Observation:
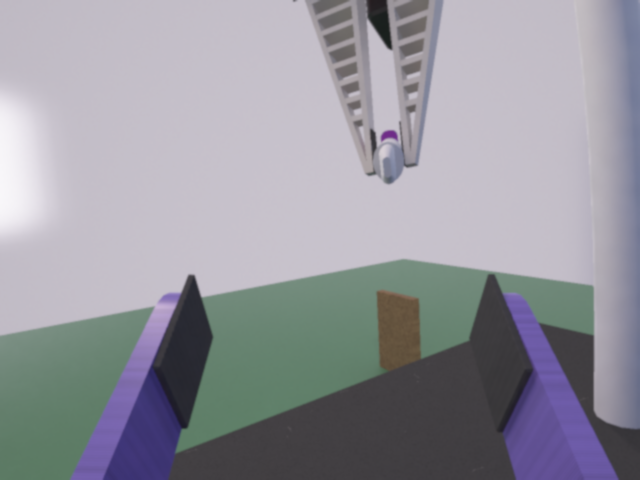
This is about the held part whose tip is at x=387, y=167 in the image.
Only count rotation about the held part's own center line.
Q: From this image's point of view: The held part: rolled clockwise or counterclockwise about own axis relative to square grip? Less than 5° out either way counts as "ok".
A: Clockwise
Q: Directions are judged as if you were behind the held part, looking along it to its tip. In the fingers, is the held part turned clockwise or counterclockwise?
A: Counterclockwise
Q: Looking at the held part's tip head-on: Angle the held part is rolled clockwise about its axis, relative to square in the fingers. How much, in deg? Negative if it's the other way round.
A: 7
